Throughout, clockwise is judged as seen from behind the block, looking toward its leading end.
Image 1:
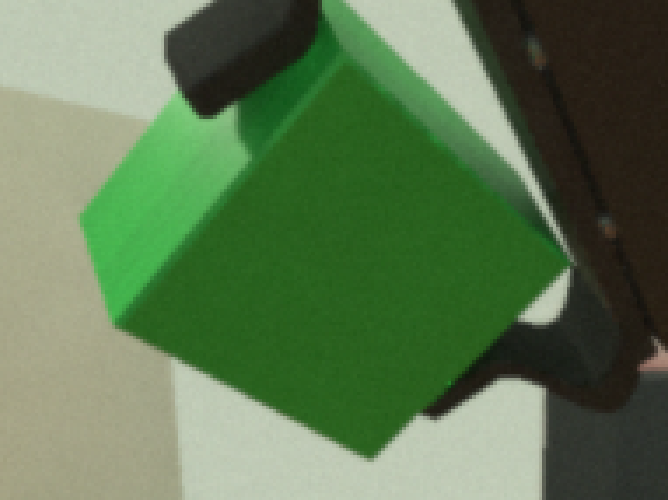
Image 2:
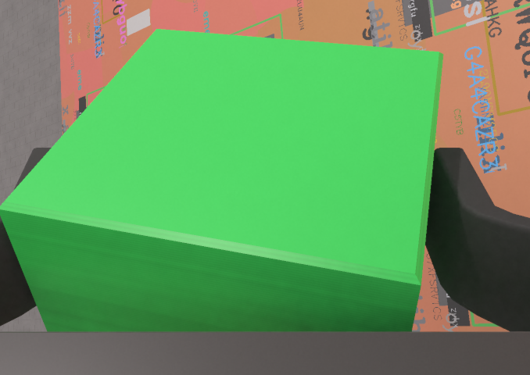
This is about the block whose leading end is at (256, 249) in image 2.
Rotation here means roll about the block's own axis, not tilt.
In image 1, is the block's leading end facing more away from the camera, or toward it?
toward
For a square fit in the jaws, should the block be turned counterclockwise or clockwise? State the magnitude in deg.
counterclockwise, 17.3°
